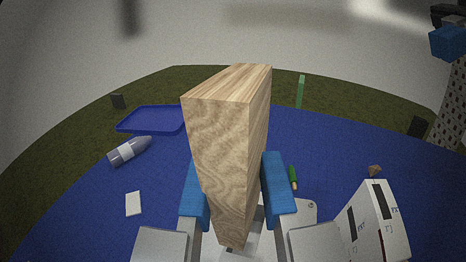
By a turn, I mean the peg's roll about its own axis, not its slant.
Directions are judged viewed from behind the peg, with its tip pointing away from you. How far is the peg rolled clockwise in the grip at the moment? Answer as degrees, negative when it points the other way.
19

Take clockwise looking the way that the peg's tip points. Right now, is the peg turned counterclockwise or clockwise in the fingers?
Clockwise

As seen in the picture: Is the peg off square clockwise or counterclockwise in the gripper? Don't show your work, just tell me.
Clockwise
